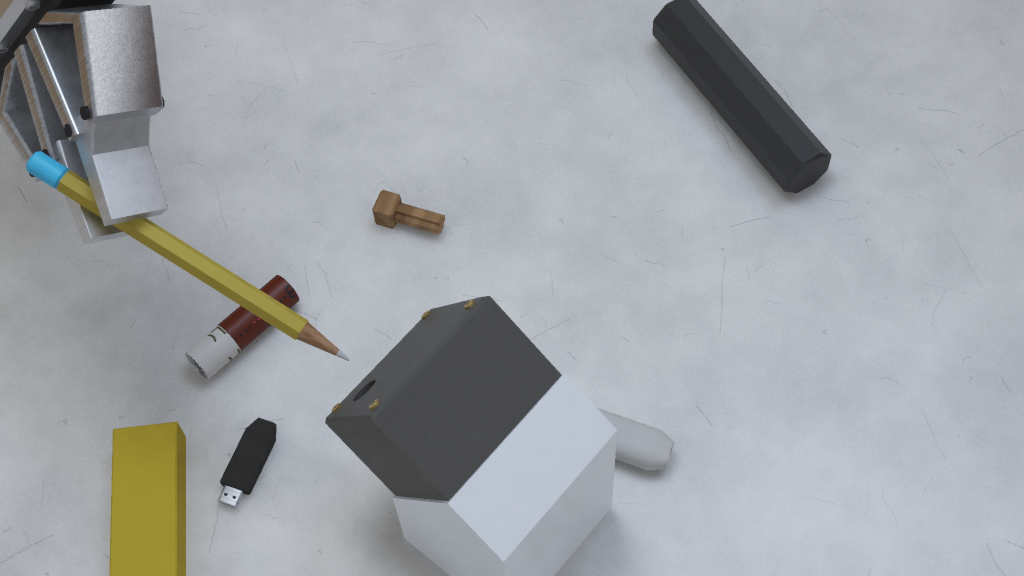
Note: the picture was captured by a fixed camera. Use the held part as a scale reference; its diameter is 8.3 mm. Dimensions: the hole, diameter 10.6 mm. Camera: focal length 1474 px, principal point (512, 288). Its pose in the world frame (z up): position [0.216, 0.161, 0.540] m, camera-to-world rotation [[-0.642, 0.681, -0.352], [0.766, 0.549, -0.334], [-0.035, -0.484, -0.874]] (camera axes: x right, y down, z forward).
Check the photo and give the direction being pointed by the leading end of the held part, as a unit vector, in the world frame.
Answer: [-0.19, 0.93, -0.33]
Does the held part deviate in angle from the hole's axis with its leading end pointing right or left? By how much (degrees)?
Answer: 14 degrees right
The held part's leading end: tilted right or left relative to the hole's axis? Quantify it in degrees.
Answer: 14 degrees right
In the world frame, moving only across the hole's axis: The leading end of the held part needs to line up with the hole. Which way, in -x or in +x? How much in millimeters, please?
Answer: 4 mm +x
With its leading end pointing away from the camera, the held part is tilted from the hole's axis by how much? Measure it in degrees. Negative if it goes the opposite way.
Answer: -11
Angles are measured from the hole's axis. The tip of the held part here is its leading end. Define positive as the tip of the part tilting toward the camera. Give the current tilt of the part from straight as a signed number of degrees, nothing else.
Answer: 11
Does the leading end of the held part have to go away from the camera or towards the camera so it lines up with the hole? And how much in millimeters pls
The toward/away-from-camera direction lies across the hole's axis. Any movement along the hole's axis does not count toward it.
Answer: 2 mm towards
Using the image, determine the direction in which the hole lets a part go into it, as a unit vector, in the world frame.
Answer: [0.00, 0.83, -0.56]
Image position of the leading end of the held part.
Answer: (349, 360)
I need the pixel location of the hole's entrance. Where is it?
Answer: (364, 390)
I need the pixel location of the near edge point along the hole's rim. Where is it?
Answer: (366, 392)
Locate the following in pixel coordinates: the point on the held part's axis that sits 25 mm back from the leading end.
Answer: (288, 321)
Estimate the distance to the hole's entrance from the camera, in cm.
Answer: 51.2 cm
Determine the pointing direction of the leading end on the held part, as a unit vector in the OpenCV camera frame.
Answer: [0.84, 0.54, 0.04]
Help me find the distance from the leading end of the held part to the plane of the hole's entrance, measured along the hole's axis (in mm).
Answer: 11
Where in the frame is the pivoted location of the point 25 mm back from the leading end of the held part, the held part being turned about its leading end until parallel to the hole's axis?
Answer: (299, 307)
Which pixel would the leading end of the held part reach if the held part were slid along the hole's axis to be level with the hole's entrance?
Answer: (370, 382)
